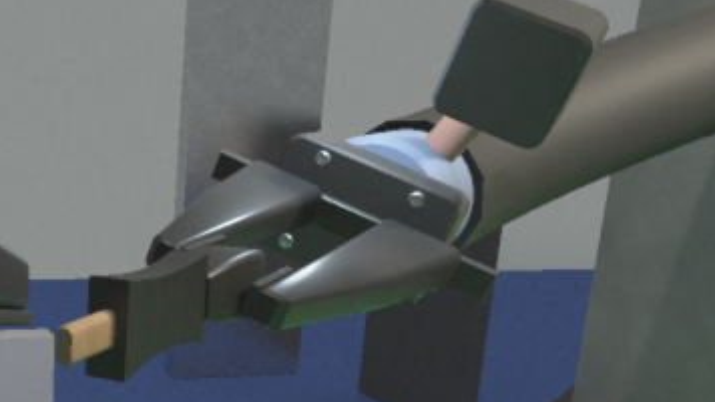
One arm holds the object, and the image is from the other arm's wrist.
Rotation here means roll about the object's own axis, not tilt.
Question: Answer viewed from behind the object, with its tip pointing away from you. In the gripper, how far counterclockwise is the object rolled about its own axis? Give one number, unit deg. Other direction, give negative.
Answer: -19
